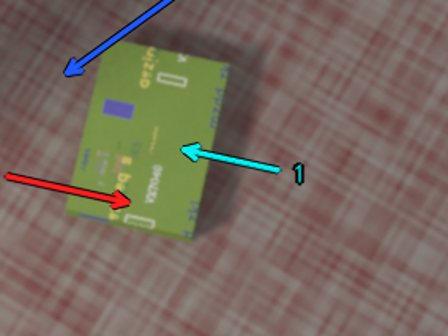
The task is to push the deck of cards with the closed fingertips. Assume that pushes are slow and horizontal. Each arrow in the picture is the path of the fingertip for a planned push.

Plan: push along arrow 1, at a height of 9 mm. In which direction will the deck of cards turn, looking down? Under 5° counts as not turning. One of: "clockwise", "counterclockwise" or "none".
none
